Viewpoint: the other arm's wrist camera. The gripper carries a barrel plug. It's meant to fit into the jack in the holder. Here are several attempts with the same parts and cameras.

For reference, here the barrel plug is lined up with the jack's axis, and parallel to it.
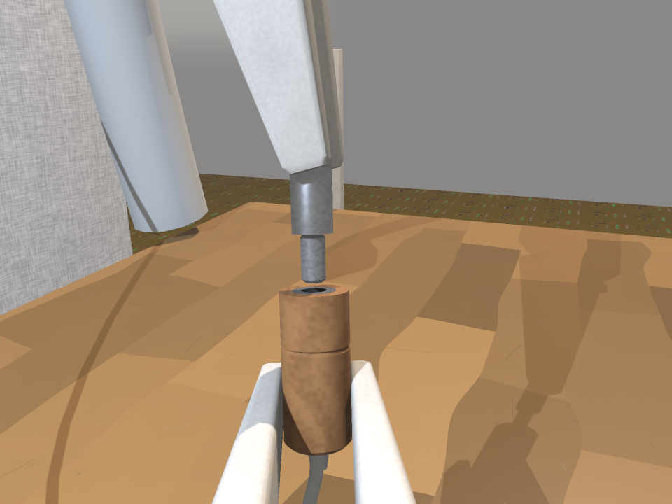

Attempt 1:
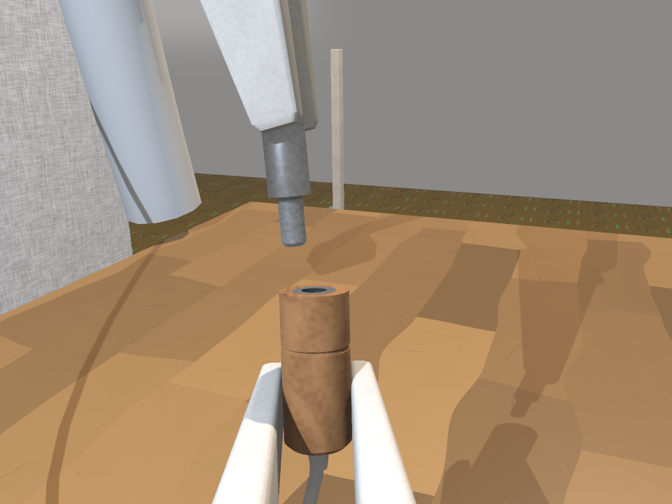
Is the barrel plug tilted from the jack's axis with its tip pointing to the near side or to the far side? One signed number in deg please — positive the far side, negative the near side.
3.0

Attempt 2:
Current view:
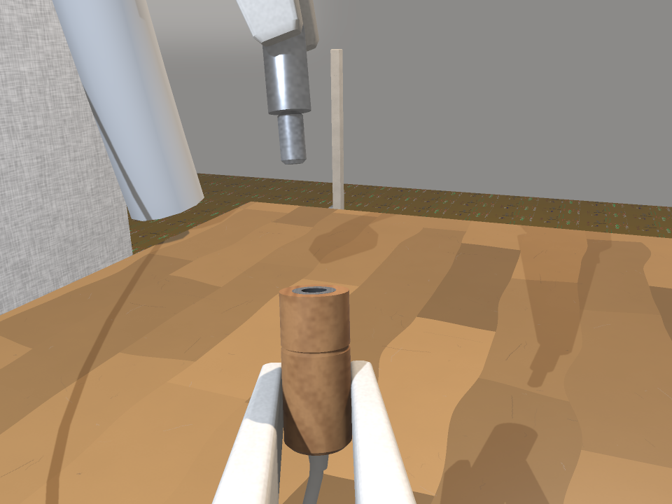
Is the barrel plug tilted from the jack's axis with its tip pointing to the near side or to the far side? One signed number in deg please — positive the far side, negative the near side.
-0.9

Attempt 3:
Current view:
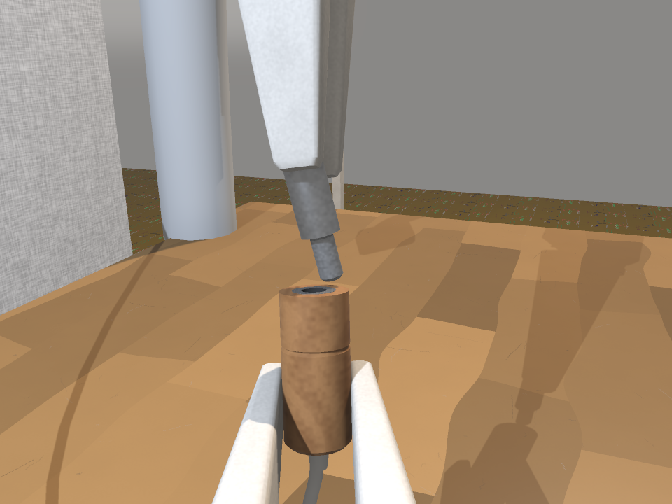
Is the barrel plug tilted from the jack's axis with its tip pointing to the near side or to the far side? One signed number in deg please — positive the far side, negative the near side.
6.0

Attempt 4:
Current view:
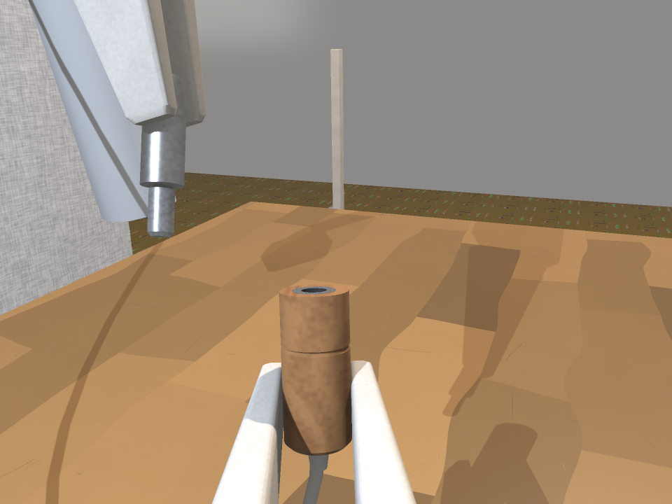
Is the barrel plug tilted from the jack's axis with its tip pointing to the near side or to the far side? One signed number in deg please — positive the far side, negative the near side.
-10.4

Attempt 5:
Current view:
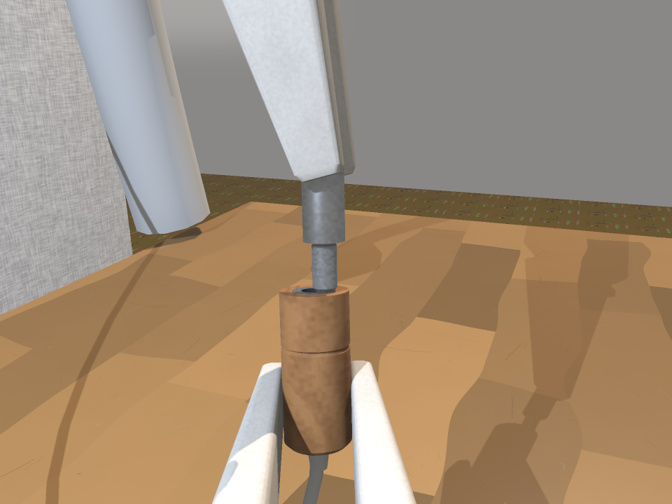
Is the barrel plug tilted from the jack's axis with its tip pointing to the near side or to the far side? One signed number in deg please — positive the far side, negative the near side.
2.2

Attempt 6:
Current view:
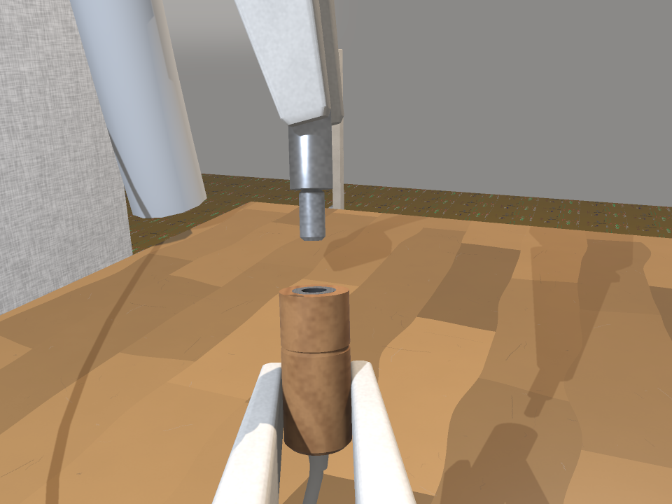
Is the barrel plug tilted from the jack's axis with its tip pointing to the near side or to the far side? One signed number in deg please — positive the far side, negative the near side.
-3.4

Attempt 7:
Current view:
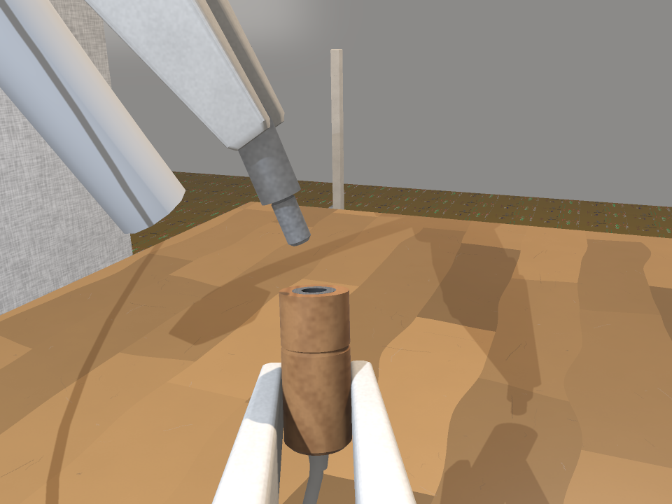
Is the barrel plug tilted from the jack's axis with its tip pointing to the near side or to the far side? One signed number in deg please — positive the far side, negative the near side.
6.9
